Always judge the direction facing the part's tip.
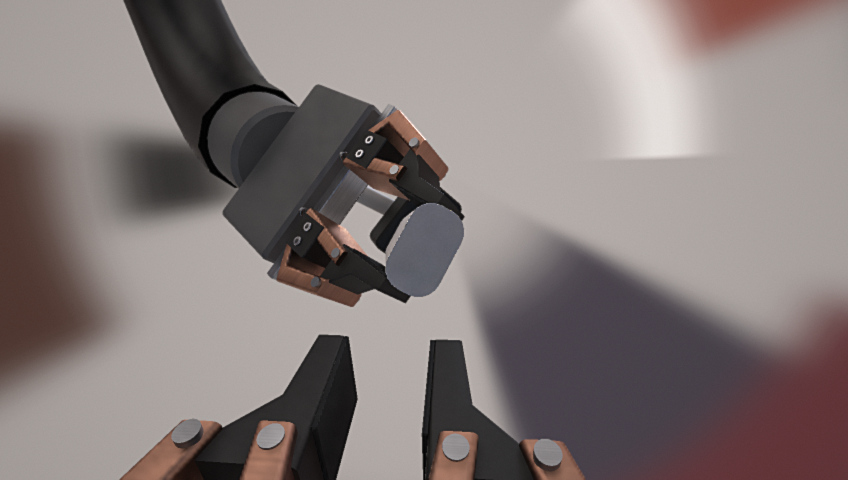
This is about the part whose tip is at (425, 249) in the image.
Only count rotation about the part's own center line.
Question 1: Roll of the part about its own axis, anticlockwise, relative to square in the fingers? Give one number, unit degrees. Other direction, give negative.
6
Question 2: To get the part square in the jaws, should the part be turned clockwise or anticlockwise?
Clockwise
